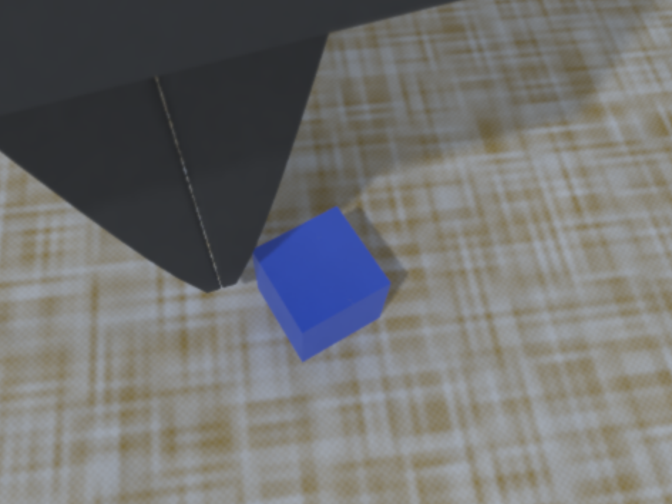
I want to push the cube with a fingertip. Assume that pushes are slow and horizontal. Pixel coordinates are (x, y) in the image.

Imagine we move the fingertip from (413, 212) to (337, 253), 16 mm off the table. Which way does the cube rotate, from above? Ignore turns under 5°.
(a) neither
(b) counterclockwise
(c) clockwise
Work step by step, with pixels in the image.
In the image, it goes mostly left.
The center of mass is at (319, 285).
The push's line passes above the center of mass.
Pushing left, above the center of mass, turns it counterclockwise.
Answer: b
